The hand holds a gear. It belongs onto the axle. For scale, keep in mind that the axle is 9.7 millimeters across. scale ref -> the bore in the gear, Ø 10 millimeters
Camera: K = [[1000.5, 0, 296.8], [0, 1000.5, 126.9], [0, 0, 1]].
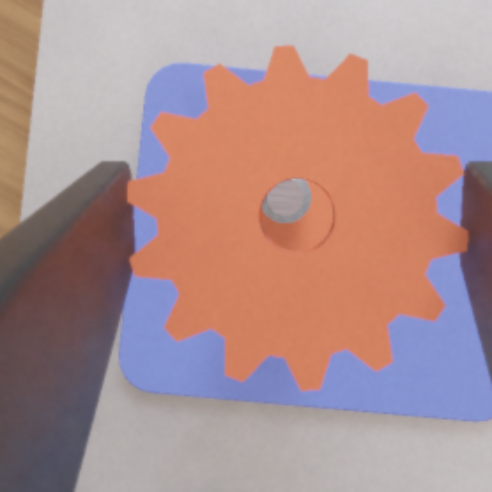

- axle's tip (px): (285, 197)
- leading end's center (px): (297, 214)
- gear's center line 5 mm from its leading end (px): (297, 215)
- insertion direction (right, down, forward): [-0.02, 0.06, 1.00]
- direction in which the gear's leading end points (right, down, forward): [0.00, 0.07, 1.00]
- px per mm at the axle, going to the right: 5.5
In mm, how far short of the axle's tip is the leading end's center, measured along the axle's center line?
Unclear from nearly end-on: roughly 38 to 58 mm. A side view would help.
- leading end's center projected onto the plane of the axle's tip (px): (293, 207)
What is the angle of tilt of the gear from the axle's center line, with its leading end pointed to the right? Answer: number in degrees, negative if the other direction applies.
1
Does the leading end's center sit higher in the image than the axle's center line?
no
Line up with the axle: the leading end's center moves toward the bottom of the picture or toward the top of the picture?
up
